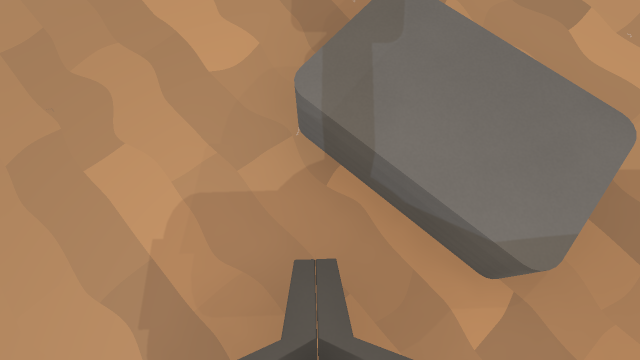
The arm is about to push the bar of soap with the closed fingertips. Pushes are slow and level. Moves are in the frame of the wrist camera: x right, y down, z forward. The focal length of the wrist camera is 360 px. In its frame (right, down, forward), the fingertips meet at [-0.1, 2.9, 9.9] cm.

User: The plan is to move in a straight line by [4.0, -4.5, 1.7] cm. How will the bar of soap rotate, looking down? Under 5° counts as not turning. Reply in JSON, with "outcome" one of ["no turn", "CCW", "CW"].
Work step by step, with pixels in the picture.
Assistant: The push goes from [315, 285] to [441, 131].
In the picture, it goes mostly up.
The center of mass is at [446, 125]. Projected to the push's height, it's at [442, 130].
The push's line passes through the center of mass.
Pushing up, through the center of mass, slides it with almost no turn.
Answer: {"outcome": "no turn"}
